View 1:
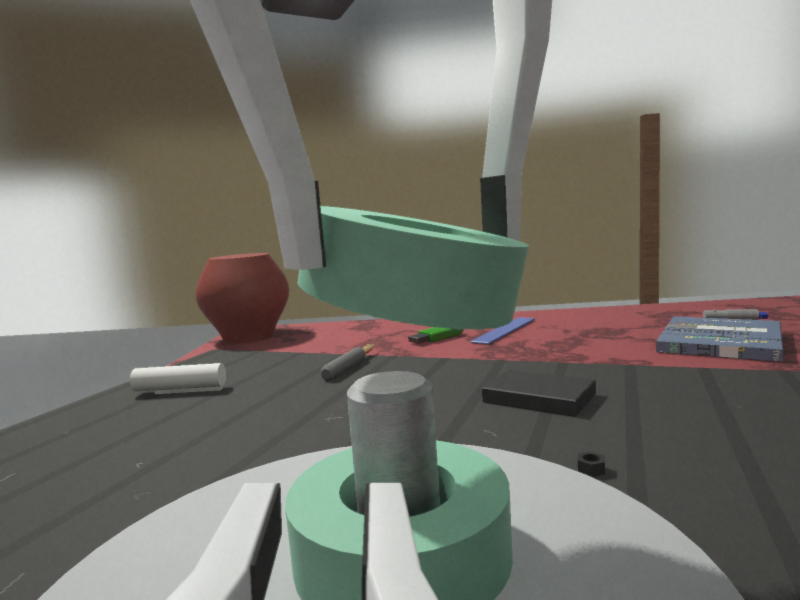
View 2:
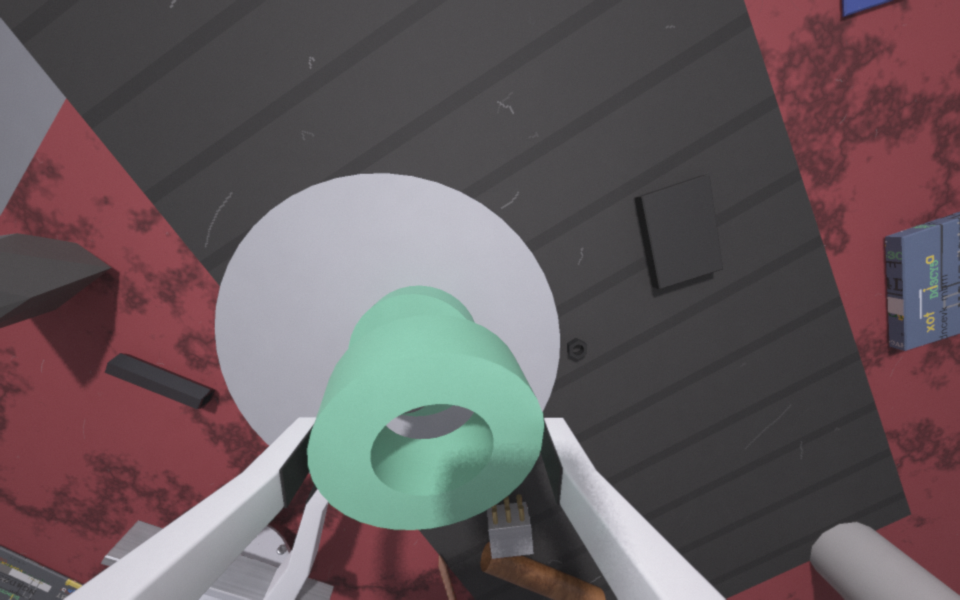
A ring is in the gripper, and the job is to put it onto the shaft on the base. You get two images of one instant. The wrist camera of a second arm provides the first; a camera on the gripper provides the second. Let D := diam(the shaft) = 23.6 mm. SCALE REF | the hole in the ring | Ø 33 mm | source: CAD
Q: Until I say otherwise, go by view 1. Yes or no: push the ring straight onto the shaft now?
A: No. Swing the ring's tail end 14 degrees left and 3 degrees away from the camera, pivoting on its leading end. Shift the ring 6.4 mm left and 13.1 mm towards the camera. Then slide it straight on.
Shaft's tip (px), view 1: (389, 381)
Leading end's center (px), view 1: (405, 297)
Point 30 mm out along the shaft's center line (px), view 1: (380, 273)
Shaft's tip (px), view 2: (402, 389)
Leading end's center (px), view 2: (429, 400)
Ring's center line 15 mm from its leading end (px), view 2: (432, 435)
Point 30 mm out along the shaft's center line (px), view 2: (384, 437)
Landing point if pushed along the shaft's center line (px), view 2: (435, 372)
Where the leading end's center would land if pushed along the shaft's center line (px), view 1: (410, 366)
